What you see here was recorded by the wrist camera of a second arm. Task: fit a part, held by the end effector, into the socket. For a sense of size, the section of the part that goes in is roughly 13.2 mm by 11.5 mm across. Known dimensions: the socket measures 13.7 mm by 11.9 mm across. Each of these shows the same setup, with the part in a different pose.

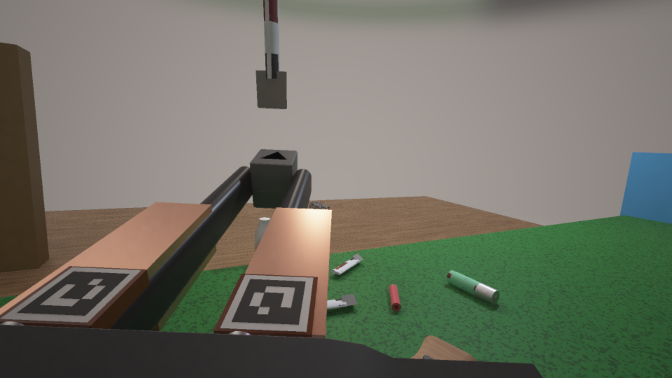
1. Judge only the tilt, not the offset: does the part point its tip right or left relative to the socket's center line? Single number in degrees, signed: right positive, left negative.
-0.9
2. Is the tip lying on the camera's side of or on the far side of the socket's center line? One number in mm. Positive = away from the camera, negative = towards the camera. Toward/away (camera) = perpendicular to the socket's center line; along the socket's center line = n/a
-2
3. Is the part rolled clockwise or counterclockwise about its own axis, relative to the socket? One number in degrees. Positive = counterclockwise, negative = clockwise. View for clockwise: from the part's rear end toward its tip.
-0.3

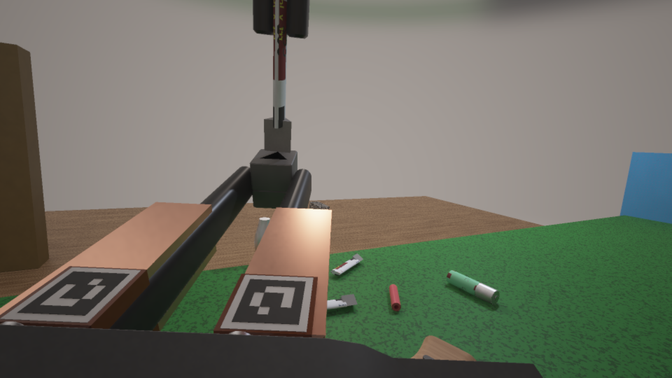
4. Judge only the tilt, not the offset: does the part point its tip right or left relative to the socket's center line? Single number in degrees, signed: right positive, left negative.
-2.8
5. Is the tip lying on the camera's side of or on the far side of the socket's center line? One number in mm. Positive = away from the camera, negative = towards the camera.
5
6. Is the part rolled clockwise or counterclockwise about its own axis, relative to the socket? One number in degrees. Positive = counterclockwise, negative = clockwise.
0.0

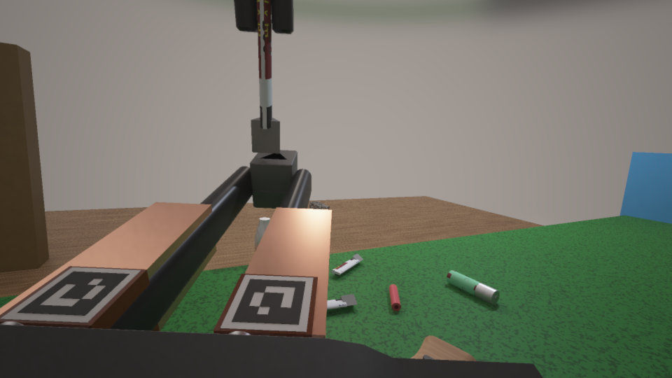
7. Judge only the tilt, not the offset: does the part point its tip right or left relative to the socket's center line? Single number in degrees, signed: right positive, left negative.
-2.0
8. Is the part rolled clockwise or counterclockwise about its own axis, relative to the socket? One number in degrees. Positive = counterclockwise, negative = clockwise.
6.4

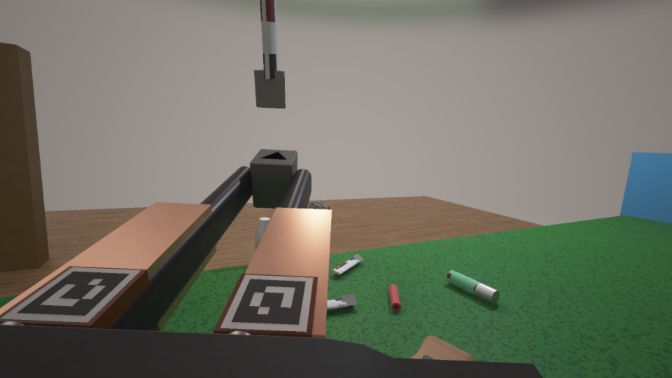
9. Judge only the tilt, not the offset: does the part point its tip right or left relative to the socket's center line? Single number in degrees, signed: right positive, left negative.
0.0
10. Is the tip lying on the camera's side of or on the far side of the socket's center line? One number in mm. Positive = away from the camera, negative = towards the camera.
0
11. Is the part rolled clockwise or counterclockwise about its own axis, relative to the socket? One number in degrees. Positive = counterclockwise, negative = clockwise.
0.0

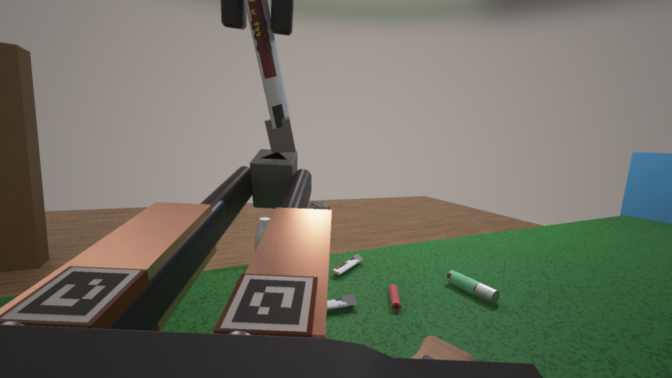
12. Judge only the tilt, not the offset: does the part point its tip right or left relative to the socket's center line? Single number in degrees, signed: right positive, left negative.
9.8
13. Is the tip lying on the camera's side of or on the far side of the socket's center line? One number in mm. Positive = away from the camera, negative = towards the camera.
-1
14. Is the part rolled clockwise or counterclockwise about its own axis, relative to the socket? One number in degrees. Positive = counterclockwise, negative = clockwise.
-17.4

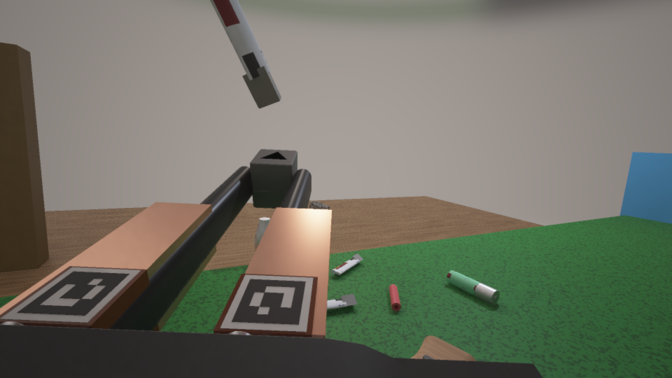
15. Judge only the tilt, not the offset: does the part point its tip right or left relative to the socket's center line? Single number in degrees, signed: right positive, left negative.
24.1
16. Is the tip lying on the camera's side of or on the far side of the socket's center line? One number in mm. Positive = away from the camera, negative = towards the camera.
2
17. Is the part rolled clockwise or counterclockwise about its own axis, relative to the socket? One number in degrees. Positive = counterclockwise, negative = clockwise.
-22.1

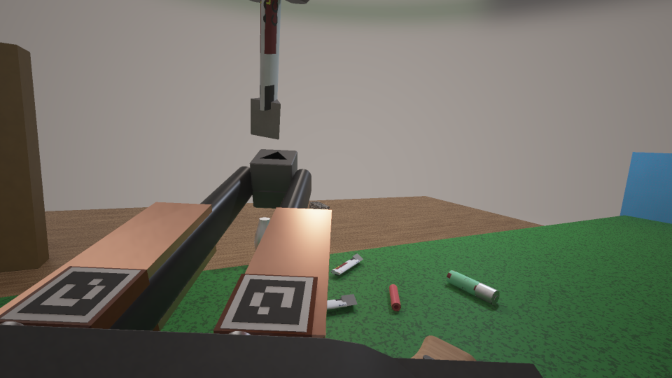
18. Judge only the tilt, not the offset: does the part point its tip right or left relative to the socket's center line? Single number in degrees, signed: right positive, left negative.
-4.2
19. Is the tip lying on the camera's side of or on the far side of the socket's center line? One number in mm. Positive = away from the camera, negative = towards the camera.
-9
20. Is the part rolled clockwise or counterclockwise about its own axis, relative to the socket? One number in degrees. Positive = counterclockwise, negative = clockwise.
-8.9

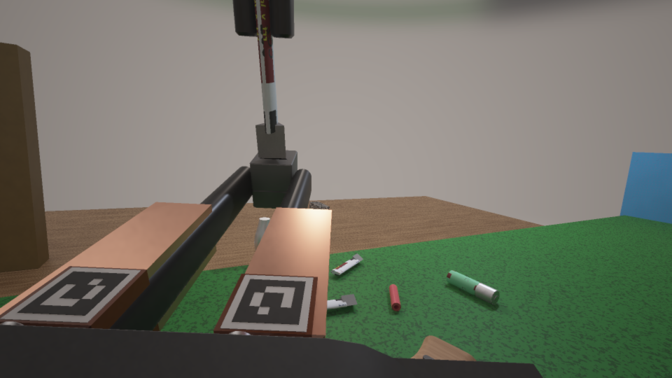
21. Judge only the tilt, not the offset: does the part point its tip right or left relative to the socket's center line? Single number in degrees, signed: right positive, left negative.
1.4
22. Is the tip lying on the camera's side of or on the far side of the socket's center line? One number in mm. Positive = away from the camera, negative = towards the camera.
-3
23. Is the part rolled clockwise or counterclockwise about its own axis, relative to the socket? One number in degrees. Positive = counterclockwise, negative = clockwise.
0.0
